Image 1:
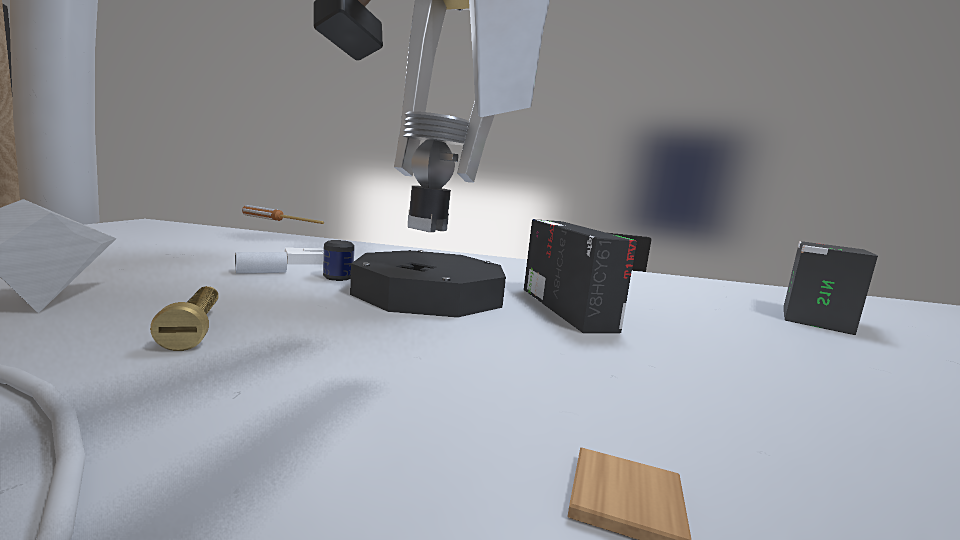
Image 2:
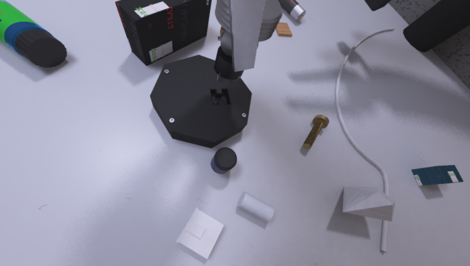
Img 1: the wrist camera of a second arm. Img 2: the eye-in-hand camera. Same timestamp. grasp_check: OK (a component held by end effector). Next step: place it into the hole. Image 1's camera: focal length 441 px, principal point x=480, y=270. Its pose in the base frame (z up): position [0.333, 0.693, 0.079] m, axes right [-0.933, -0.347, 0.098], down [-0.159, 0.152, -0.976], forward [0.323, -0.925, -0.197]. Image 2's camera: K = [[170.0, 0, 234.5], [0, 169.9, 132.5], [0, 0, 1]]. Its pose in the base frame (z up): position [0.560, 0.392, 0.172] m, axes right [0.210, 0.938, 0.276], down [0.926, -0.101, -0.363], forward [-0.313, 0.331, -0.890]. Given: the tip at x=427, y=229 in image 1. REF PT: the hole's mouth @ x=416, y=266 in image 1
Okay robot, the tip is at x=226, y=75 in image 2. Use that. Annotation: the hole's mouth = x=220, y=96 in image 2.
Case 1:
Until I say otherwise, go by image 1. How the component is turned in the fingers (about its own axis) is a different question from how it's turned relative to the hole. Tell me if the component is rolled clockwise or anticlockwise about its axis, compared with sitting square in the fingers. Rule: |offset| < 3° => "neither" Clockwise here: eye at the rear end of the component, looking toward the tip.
clockwise

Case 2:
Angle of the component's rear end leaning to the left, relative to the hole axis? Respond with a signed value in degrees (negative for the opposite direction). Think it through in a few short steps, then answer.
Tip at x=427, y=229
50 mm back along its center line: x=435, y=147
If it were straight, that would be at x=433, y=147
The difference has a component of 2.2 px to the right
At about 1.66 px/mm, that's 2.2 / 1.66 = 1.3 mm
Its rear end leans asin(1.3 / 50) = 1° that way, so its tip points to the left
So: -1

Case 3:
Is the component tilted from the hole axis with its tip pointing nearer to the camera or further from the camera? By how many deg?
further, 2°

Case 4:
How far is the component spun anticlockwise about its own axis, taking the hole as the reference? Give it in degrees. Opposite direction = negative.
-10

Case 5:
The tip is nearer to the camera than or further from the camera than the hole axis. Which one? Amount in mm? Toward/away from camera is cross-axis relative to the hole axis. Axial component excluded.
nearer, 4.4 mm

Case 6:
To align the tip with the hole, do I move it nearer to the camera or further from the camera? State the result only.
further
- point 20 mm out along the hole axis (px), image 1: x=419, y=236
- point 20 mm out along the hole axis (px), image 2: x=224, y=84
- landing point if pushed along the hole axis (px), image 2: x=220, y=91
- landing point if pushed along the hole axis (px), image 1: x=424, y=268

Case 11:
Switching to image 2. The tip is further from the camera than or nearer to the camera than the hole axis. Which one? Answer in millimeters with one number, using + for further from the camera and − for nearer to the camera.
+6.4

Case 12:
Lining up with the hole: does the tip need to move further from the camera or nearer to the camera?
nearer
